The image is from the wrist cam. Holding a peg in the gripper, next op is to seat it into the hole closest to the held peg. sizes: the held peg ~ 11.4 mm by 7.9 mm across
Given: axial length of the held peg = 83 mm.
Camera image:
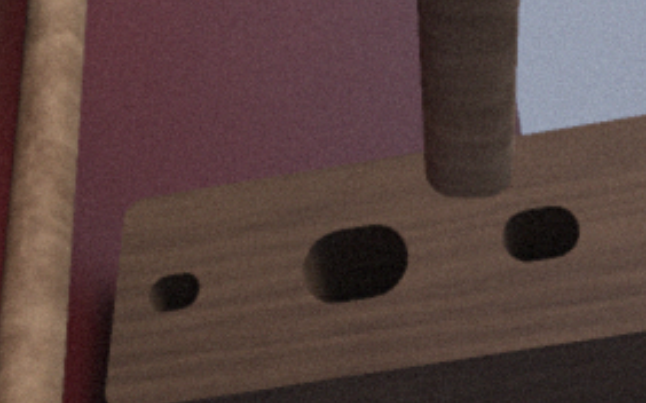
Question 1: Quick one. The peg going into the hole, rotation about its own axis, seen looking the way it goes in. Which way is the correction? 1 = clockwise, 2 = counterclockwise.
2
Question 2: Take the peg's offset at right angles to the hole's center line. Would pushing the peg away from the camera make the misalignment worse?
No
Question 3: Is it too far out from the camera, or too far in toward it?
Too far in toward the camera, 5.8 mm.
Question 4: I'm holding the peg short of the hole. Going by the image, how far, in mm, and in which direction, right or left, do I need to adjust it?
6.5 mm, right
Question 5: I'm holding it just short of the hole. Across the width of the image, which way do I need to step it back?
To the right.
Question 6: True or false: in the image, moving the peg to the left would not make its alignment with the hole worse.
False
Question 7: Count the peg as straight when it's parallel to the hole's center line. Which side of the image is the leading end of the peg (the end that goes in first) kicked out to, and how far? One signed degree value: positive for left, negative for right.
10.2°
